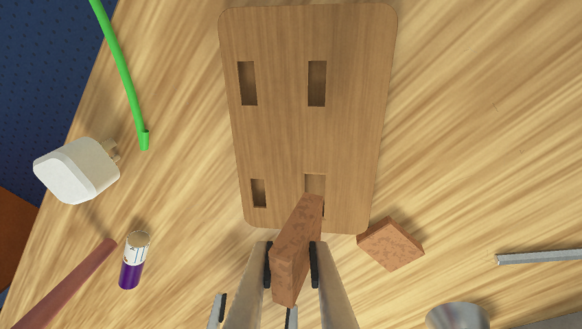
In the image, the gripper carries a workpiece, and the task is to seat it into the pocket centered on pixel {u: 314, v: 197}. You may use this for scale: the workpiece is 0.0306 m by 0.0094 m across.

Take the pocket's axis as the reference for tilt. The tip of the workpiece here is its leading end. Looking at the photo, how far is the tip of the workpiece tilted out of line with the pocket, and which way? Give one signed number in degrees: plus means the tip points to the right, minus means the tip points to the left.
14.6°

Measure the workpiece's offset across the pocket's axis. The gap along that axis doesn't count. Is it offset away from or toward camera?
Toward

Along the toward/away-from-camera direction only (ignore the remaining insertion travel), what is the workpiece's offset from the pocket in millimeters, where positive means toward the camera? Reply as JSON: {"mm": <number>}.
{"mm": 19.5}

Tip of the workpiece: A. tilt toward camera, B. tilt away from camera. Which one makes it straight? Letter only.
B
